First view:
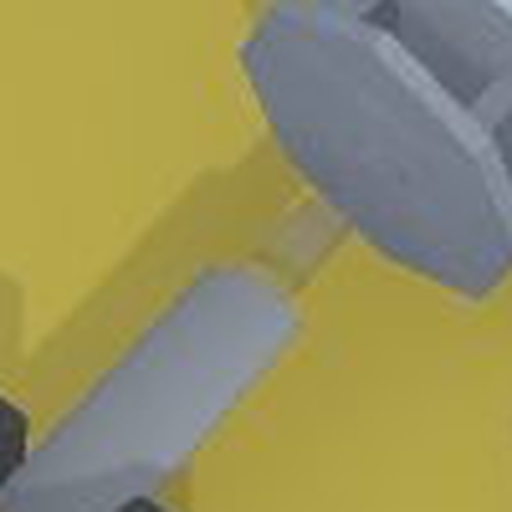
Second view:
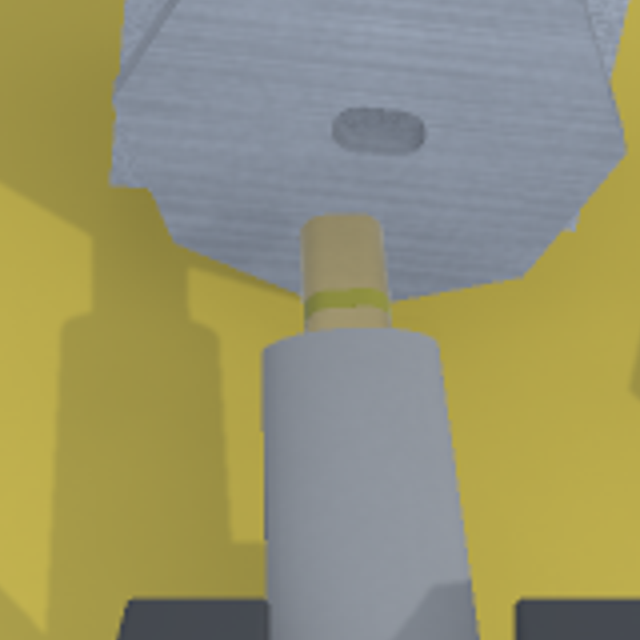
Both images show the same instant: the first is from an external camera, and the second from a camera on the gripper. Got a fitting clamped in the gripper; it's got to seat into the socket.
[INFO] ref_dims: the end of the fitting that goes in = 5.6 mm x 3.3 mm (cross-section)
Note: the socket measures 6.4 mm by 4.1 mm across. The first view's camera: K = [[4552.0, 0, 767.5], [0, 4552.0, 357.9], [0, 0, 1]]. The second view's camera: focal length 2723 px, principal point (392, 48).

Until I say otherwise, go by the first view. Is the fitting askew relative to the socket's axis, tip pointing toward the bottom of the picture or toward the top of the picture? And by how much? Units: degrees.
up, 4 deg
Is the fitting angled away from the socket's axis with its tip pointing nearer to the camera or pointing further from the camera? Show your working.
If it were straight, the fitting would be seen about 68° from end-on
It's seen about 67° from end-on
Its tail end leans 68 - 67 = 1° nearer to the camera, so its tip points further from the camera
Final answer: further
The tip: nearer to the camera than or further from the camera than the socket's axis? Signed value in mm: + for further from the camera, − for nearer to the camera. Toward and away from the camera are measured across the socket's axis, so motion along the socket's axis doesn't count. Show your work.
The first view: tip at (329, 212), socket at (381, 161)
The second view: tip at (340, 231), socket at (378, 132)
Let g be the gap along the axis, d the offset away from the first view's camera, and s the offset downward in the first view
s ≈ 0.1 mm
In the first view it looks 6.7 mm out along the axis: 0.92 g + 0.39 d = 6.7
In the second view it looks -2.4 mm across the axis (right is positive): -0.52 d + 0.86 s = -2.4
Solving: g = 5.3 mm, d = 4.8 mm
Final answer: +4.8
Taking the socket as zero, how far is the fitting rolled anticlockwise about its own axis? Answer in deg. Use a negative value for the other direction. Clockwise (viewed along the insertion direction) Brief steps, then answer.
Across its tip, its midline runs from (306, 200) to (353, 225)
Matched to the socket, that would run from (305, 197) to (353, 228)
So it's rolled about 7° anticlockwise
Final answer: +7
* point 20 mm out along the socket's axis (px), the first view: (231, 303)
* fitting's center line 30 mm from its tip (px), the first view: (121, 444)
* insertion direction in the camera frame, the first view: [0.63, -0.65, 0.42]
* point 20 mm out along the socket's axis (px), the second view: (375, 347)
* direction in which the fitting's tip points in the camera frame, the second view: [-0.07, -0.64, 0.76]
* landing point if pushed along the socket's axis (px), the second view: (342, 178)
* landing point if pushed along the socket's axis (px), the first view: (368, 176)
